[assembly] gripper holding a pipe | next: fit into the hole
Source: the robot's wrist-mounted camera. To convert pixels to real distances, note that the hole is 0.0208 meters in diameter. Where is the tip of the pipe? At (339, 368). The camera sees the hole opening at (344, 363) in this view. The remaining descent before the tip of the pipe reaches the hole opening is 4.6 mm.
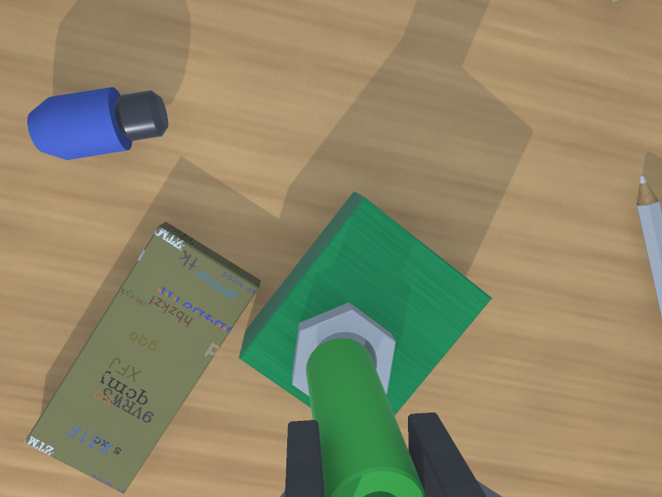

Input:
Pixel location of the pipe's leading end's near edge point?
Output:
(332, 339)

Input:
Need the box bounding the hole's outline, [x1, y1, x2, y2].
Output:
[311, 332, 376, 394]

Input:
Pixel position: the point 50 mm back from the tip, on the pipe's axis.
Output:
(371, 487)

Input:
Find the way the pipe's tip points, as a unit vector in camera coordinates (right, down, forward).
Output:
[-0.11, -0.28, 0.95]

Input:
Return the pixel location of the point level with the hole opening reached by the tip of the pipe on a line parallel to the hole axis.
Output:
(338, 362)

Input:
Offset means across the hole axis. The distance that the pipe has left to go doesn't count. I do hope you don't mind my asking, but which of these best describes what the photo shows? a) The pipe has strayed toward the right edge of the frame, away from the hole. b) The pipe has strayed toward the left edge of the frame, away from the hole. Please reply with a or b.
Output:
b

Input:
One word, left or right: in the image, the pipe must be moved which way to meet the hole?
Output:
right

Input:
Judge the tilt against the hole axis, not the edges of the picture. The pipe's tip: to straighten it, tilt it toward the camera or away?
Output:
Away, by 7°.

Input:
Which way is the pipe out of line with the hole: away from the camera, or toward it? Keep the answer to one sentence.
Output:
It is out of line toward the camera.

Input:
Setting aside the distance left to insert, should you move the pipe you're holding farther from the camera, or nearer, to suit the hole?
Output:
Farther

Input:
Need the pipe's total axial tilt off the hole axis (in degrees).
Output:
7°
